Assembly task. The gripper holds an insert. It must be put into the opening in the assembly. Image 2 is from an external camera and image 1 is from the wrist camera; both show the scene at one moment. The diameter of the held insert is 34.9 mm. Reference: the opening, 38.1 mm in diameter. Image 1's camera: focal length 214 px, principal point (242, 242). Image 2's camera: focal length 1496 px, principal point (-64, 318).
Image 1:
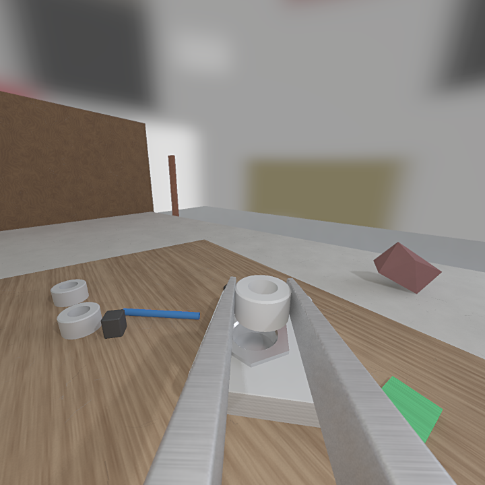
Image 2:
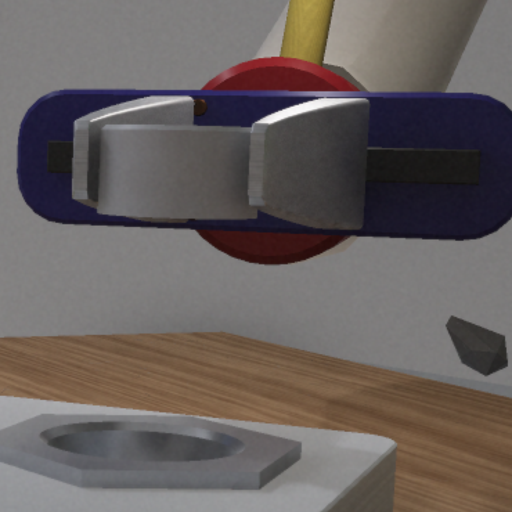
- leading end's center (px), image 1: (261, 313)
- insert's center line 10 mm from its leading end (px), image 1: (262, 299)
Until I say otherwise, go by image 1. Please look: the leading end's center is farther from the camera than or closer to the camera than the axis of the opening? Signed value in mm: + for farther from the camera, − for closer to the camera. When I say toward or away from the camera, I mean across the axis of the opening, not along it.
-34.8
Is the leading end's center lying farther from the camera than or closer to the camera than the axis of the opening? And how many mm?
34.8 mm closer
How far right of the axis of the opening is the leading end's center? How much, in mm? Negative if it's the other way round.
4.7
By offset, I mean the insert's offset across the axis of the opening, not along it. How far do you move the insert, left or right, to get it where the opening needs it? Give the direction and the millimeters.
4.7 mm left
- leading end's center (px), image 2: (176, 215)
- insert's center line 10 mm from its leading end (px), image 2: (178, 169)
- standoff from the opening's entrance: 44.2 mm
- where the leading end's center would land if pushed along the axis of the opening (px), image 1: (258, 366)
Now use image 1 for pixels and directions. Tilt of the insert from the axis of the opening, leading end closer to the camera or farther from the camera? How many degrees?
0.0°
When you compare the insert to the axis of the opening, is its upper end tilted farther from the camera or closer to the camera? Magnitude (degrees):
0.0°
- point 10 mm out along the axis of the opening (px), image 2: (143, 391)
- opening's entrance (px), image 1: (254, 332)
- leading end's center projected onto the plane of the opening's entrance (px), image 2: (168, 412)
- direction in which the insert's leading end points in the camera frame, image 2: [-0.02, 0.99, 0.11]
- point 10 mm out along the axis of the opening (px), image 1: (254, 322)
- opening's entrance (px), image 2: (141, 440)
